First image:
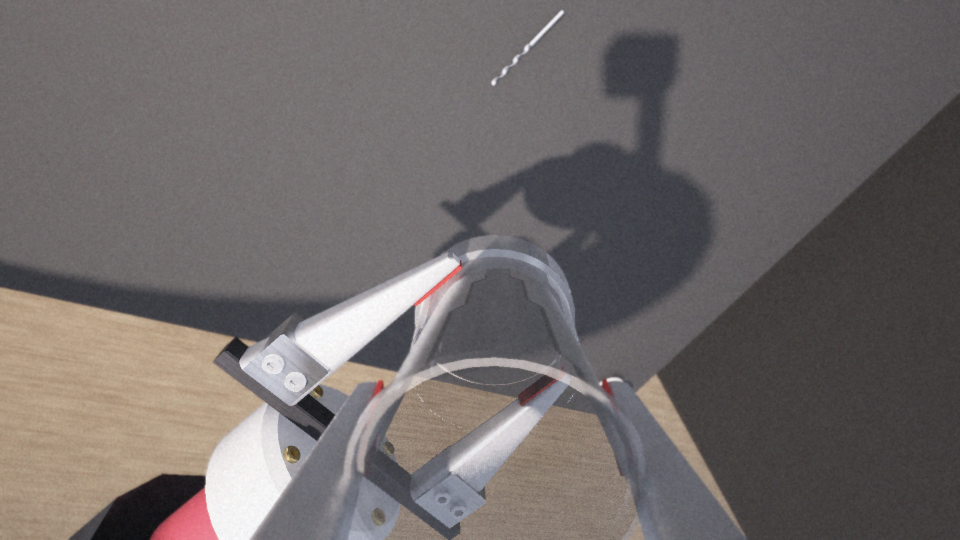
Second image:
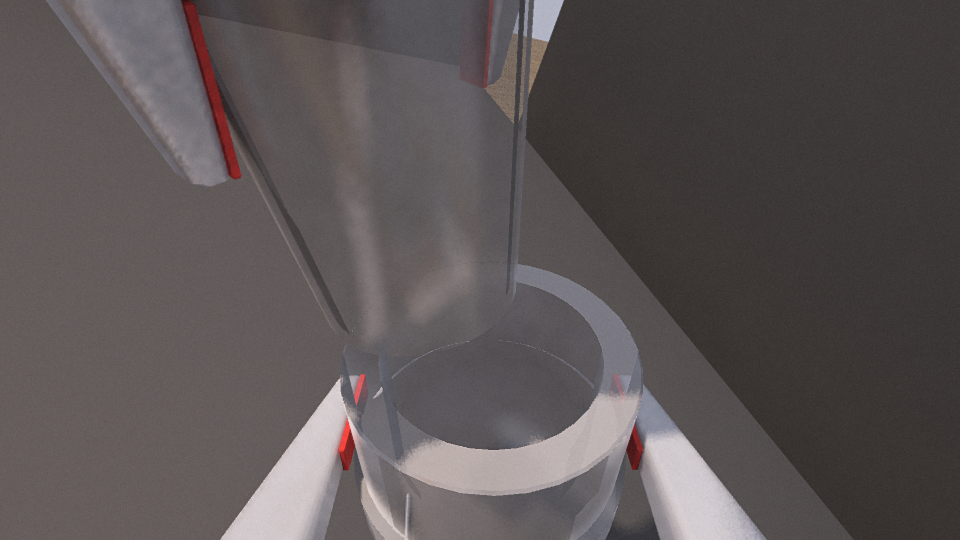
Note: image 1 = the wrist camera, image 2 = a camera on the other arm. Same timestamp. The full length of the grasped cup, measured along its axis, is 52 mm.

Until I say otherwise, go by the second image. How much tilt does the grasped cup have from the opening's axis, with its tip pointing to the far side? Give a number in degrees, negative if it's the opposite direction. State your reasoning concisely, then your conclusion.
Tip at [421, 288]
30 mm back along its center line: [385, 110]
If it were straight, that would be at [405, 113]
The difference has a component of 4.7 px to the far side
At about 2.82 px/mm, that's 4.7 / 2.82 = 1.7 mm
Its rear end leans asin(1.7 / 30) = 3° that way, so its tip points to the near side
Final answer: -3
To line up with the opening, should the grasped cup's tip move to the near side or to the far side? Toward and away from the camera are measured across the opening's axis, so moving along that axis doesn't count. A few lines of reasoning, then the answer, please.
The second image: tip at [421, 288], opening at [490, 349]
The first image: tip at [497, 328], opening at [495, 369]
Let g be the gap along the axis, d the offset away from the second image's camera, and s the offset to the right in the second image
s ≈ -10.7 mm
In the second image it looks 9.9 mm out along the axis: 0.68 g + 0.73 d + 0.07 s = 9.9
In the first image it looks -9.8 mm out along the axis: 0.62 g - 0.54 d + 0.58 s = -9.8
Solving: g = 3.8 mm, d = 11.0 mm
Final answer: Near side
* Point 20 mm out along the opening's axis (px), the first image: [495, 424]
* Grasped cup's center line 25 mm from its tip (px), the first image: [496, 387]
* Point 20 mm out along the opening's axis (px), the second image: [493, 245]
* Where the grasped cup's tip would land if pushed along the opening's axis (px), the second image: [423, 305]
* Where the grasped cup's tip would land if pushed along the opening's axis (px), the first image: [497, 320]
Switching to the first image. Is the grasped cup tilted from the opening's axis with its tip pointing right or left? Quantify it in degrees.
1° right
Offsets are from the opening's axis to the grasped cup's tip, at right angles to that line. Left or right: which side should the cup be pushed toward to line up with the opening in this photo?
left
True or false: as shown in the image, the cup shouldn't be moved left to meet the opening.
False
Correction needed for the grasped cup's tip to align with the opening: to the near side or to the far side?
Far side
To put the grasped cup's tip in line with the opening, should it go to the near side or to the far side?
Far side
